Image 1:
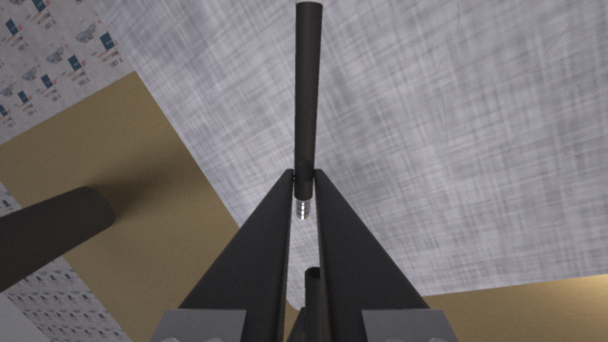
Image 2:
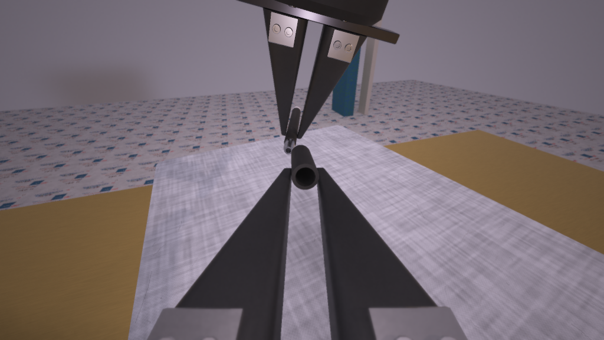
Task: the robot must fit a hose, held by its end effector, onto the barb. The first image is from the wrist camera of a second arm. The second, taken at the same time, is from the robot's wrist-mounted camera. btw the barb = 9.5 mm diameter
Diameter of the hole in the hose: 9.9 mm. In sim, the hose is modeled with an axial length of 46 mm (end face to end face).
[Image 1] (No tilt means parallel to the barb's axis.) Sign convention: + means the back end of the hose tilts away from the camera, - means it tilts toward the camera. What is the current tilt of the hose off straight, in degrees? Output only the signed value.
-16

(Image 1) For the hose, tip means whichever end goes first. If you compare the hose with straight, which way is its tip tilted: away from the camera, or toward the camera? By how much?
Away from the camera, 16 degrees

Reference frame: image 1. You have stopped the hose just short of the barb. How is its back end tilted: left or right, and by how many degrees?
Right, 3°

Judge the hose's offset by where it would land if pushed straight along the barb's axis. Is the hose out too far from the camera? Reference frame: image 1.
No

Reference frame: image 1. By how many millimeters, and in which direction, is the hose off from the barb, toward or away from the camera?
15.2 mm toward the camera

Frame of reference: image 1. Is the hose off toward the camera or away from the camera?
toward the camera

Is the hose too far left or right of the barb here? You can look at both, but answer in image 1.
right

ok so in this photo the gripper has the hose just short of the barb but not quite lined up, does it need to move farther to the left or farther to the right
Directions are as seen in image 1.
farther to the left
